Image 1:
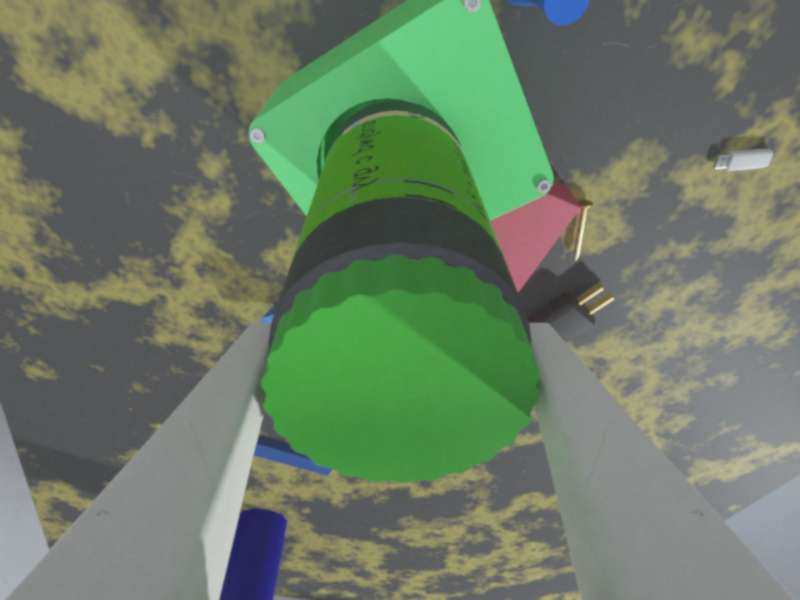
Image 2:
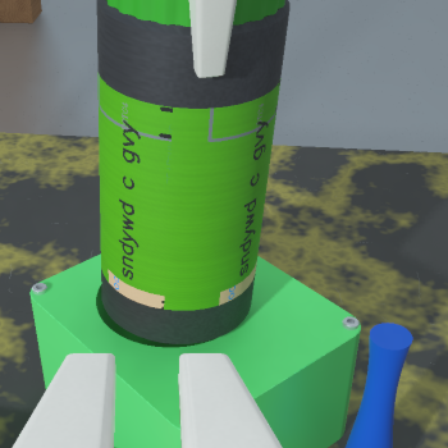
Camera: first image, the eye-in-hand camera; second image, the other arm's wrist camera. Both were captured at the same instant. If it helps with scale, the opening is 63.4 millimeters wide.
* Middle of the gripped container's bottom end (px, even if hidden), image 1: [395, 172]
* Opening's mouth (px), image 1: [387, 172]
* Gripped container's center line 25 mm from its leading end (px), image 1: [396, 194]
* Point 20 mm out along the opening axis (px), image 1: [386, 192]
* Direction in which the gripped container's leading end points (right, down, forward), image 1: [-0.02, -0.58, 0.81]
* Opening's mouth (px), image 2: [172, 296]
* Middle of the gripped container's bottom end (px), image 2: [176, 298]
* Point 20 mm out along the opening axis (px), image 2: [171, 256]
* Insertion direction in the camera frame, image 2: [0.04, 0.78, 0.63]
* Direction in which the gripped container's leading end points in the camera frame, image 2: [-0.02, 0.77, 0.63]
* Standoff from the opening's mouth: 1.9 mm
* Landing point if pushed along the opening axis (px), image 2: [176, 301]
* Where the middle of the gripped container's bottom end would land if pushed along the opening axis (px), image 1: [395, 170]
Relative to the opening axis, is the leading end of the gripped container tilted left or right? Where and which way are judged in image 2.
Left
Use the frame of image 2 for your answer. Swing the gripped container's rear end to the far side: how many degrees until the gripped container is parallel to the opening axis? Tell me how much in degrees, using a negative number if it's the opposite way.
0
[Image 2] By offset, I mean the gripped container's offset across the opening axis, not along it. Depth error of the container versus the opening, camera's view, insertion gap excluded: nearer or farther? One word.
nearer
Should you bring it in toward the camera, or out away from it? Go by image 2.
Out away from it
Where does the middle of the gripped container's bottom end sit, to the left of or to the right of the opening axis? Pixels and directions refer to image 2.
Right
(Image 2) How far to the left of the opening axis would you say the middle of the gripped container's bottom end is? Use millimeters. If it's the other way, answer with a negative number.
-1.4
